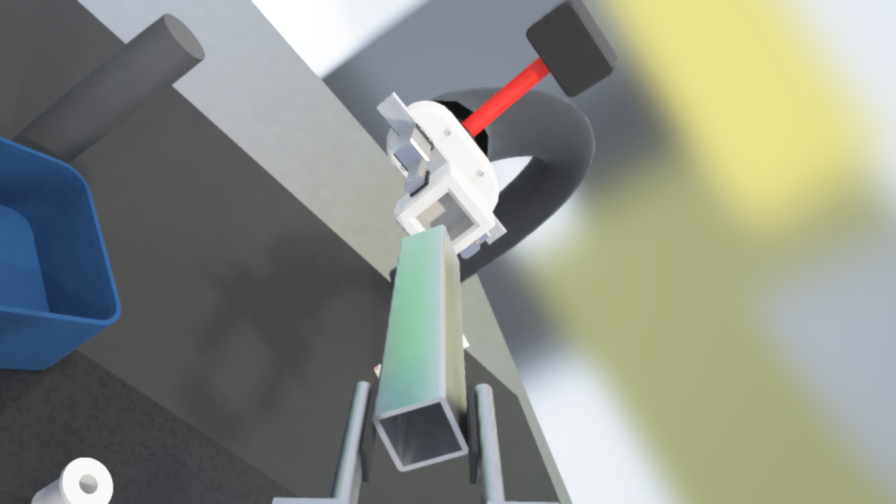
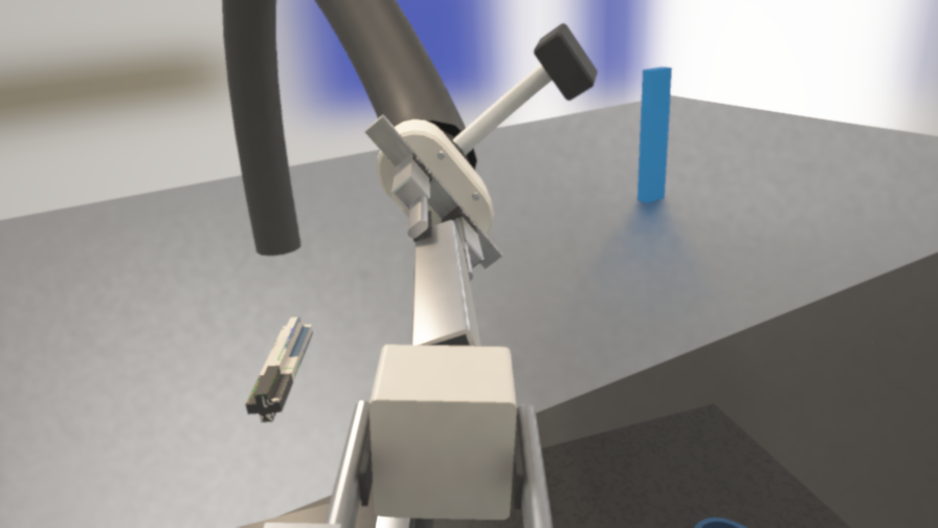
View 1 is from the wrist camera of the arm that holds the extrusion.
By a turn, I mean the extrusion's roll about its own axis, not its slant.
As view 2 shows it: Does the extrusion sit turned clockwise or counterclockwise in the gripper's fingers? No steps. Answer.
Clockwise
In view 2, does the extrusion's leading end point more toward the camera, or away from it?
Toward
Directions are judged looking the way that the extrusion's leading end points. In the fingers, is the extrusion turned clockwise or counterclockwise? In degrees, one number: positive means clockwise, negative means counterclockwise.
-22
